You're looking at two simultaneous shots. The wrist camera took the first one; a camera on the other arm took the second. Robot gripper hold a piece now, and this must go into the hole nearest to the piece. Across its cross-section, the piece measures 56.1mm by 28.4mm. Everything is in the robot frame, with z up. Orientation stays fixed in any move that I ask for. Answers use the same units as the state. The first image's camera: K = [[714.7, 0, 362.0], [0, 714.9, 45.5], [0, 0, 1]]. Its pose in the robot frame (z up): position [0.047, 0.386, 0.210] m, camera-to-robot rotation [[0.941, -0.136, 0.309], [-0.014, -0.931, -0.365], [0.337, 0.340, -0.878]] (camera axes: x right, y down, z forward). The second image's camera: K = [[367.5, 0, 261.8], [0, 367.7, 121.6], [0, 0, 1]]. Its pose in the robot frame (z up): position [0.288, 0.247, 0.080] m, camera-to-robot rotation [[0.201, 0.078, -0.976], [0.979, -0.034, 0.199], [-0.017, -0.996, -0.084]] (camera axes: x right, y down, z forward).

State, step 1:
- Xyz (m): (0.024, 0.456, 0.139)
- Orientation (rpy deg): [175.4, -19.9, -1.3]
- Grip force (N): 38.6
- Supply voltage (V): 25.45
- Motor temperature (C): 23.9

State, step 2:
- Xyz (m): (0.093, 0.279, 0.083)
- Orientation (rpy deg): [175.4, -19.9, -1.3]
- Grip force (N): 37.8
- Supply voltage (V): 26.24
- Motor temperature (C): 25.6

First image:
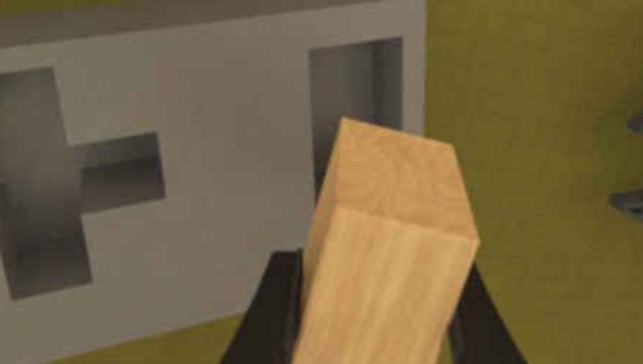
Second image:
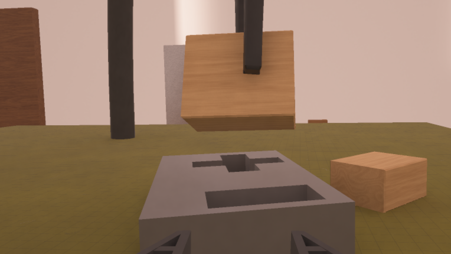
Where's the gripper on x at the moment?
0.093

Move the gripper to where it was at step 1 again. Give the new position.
(0.024, 0.456, 0.139)

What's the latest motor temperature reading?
25.6 C
